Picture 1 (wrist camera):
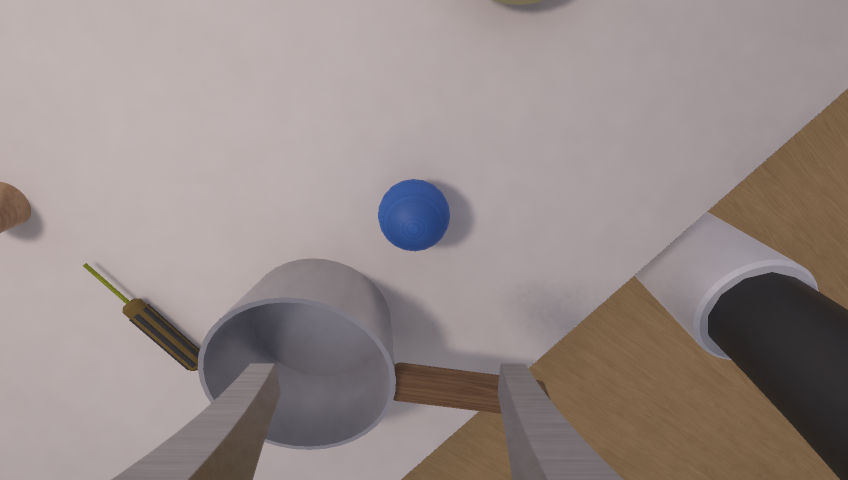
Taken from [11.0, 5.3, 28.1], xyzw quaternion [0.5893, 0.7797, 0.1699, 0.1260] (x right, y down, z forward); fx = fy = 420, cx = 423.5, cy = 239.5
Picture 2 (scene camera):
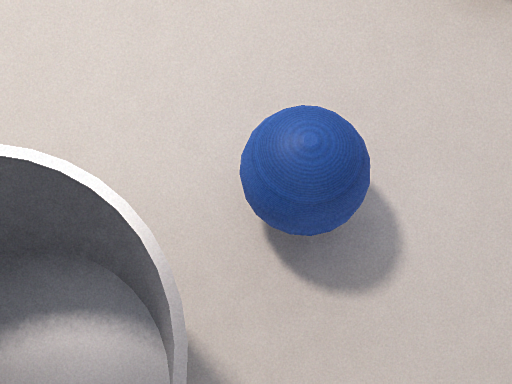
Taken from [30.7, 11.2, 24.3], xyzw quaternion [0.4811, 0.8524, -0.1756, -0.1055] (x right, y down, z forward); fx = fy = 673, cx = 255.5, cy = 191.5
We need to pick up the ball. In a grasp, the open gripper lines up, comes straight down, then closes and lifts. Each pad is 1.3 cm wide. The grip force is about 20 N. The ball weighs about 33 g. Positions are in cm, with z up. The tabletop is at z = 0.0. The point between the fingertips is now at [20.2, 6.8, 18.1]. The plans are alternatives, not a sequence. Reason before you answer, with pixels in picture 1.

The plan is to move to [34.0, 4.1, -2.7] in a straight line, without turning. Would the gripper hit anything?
Path of the gripper's tip: [388, 377] to [337, 320]
Height above the table: 18.1 cm to -2.7 cm
After 16.8 cm, a finger hits the pan at [392, 365].
Answer: Yes.

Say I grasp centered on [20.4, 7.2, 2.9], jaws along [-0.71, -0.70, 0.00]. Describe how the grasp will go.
Open fingertips: [383, 167] and [435, 254]
Their height above the table: 2.9 cm
Way in: clear.
The fingers overlap it by 1.8 cm from their tips.
Width at the pads: 4.4 cm
Once gripped, the pads press on it about 10° from head-on.
Weight: about 33 g
Center of mass: [414, 215], 0.0 cm horizontally from the middle of where it's gripped
The pads can hold that.
Answer: It's held firmly, and lifts cleanly.

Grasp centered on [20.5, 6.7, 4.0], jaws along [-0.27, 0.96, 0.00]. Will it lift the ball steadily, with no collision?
Open fingertips: [346, 218] and [456, 218]
Their height above the table: 4.0 cm
Way in: clear.
The fingers overlap it by 0.7 cm from their tips.
They meet a corner or a slope.
That's too steep for friction to hold.
Answer: No.

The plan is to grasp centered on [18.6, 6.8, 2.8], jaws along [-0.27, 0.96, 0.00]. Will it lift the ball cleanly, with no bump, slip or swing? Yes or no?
Open fingertips: [357, 183] and [465, 184]
Their height above the table: 2.8 cm
Way in: clear.
The fingers overlap it by 1.2 cm from their tips.
They only catch its edge, so the first finger pushes it aside.
Answer: No

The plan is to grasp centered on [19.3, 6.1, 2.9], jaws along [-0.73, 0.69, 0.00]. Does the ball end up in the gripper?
Open fingertips: [352, 218] and [444, 165]
Their height above the table: 2.9 cm
Way in: clear.
The fingers overlap it by 1.3 cm from their tips.
They meet a corner or a slope.
That's too steep for friction to hold.
Answer: No

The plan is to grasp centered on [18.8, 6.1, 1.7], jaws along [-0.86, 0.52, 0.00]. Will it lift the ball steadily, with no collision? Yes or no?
Open fingertips: [364, 213] and [439, 144]
Their height above the table: 1.7 cm
Way in: clear.
The fingers overlap it by 2.4 cm from their tips.
They meet a corner or a slope.
That's too steep for friction to hold.
Answer: No

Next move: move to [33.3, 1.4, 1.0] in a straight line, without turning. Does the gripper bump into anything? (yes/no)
Path of the gripper's tip: [388, 377] to [297, 332]
Height above the table: 18.1 cm to 1.0 cm
After 14.9 cm, a finger hits the pan at [374, 334].
Answer: yes

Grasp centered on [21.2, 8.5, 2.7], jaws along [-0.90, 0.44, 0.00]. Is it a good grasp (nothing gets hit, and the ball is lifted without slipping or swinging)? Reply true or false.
Open fingertips: [393, 262] and [463, 191]
Their height above the table: 2.7 cm
Way in: clear.
The fingers overlap it by 1.9 cm from their tips.
Width at the pads: 4.4 cm
Once gripped, the pads press on it about 20° from head-on.
Weight: about 33 g
Center of mass: [414, 215], 1.1 cm horizontally from the middle of where it's gripped
The pads can hold that.
Answer: true
